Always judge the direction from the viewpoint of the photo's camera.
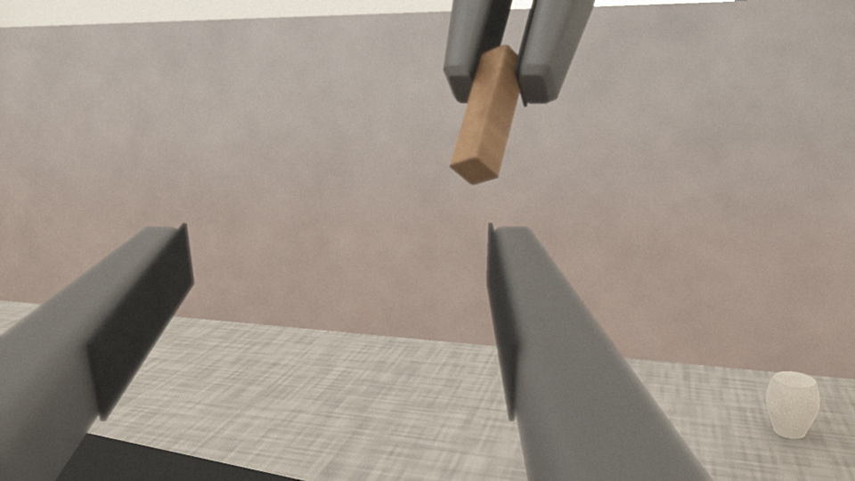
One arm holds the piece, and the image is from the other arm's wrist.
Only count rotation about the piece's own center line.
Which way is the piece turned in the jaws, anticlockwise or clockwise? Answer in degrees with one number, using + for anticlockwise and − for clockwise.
26.7
